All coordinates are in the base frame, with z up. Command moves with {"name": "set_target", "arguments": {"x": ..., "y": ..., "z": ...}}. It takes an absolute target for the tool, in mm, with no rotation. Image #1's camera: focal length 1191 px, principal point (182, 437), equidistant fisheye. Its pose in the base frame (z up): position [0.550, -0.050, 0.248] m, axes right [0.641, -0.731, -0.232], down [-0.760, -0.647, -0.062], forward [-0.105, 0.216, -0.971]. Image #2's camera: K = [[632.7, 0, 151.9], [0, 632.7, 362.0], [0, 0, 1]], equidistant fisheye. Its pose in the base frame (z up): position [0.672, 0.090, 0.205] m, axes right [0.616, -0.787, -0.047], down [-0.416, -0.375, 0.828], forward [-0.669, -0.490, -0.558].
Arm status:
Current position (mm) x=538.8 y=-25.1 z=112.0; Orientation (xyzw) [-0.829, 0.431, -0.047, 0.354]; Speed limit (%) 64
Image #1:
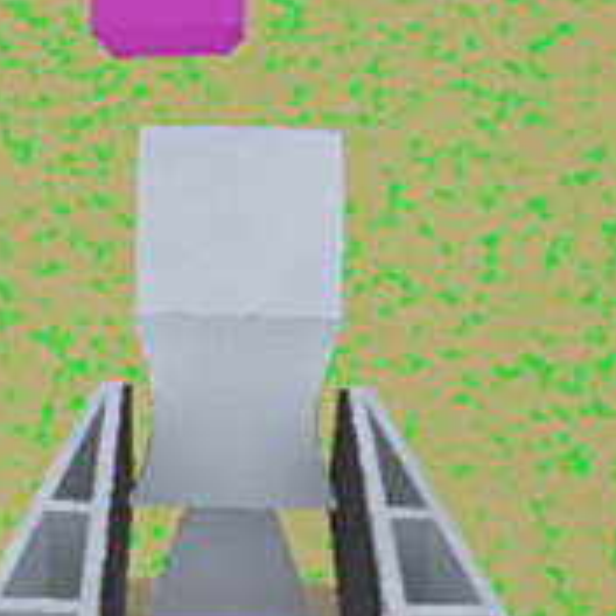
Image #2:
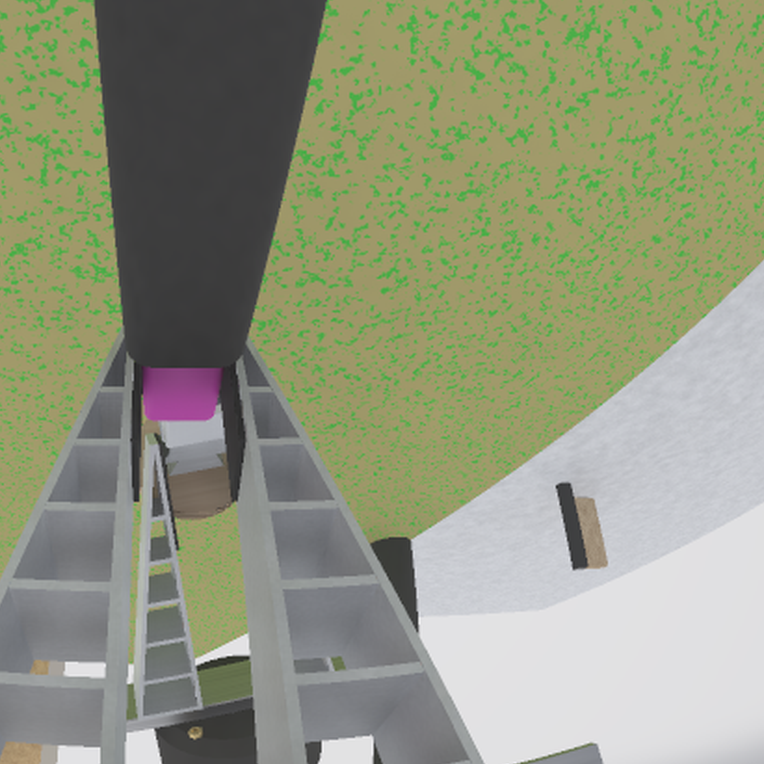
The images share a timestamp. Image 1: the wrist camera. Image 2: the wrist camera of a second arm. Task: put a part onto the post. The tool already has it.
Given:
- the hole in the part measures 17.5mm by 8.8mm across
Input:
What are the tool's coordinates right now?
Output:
x=538.8 y=-25.1 z=112.0
